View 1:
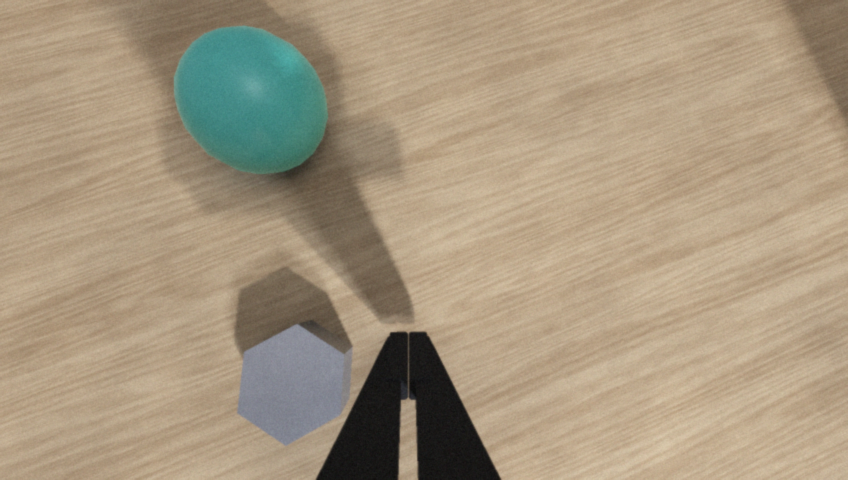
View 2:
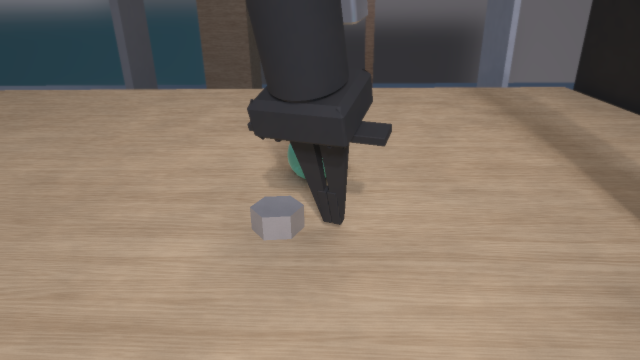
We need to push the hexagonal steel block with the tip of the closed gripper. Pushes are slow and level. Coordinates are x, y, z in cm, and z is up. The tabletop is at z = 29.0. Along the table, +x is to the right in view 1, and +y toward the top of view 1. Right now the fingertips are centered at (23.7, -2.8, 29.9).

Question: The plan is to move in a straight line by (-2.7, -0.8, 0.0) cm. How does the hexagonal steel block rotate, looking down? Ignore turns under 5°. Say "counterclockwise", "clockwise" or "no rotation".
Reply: no rotation

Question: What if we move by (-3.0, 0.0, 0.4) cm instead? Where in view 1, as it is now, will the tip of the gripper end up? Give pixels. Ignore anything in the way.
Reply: (328, 342)
